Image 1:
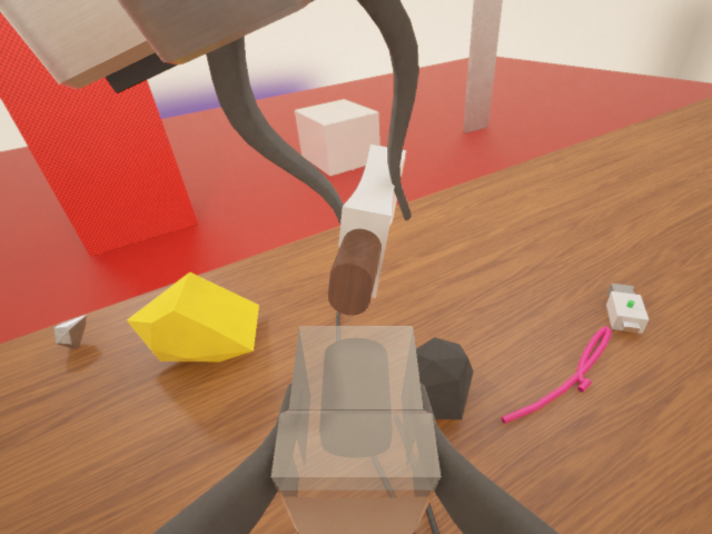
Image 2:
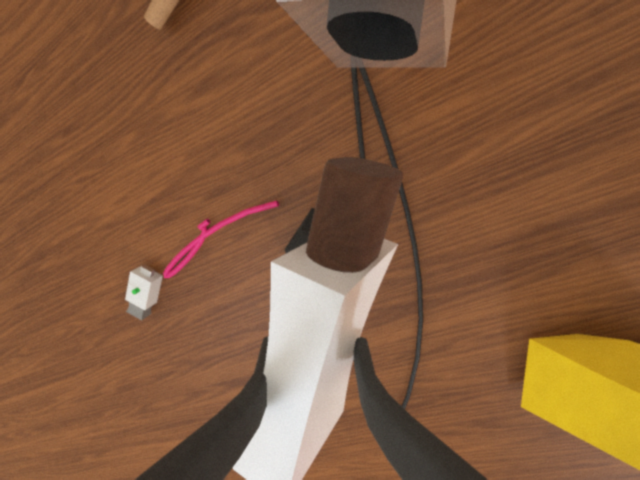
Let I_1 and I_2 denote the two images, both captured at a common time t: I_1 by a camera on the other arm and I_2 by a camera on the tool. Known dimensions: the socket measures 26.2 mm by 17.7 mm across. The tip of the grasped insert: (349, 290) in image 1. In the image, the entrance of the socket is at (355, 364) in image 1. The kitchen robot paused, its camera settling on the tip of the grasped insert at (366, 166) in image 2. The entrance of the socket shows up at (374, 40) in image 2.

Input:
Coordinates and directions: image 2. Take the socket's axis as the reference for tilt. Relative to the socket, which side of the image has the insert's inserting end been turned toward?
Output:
Right
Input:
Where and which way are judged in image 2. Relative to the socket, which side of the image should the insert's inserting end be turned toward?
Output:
Left
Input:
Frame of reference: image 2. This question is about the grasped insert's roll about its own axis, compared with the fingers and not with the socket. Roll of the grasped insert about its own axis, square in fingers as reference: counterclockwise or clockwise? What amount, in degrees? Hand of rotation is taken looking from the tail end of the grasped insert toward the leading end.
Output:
28° counterclockwise
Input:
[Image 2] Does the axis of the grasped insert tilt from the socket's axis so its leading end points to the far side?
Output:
No
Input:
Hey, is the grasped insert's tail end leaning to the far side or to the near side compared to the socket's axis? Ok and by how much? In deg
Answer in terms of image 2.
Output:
12° to the far side
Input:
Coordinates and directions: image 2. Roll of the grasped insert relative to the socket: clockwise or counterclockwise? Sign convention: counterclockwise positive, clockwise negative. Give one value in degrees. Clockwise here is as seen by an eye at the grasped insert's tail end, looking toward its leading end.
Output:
+6
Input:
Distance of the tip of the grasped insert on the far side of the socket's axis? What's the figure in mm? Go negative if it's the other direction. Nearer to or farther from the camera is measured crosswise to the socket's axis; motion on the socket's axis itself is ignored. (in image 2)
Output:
-1.9
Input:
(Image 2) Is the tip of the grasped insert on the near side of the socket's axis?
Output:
Yes
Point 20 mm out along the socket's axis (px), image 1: (355, 309)
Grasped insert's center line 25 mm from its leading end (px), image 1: (362, 249)
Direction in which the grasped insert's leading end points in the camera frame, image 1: [-0.18, 0.58, -0.80]
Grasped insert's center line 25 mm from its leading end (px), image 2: (340, 265)
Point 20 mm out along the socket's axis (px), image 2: (362, 136)
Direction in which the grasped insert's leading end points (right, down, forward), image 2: [0.21, -0.90, -0.38]
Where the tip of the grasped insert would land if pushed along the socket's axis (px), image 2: (382, 37)
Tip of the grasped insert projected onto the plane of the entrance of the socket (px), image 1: (348, 361)
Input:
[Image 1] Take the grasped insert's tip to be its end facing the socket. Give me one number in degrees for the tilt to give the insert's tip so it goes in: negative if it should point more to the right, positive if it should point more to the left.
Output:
-10°
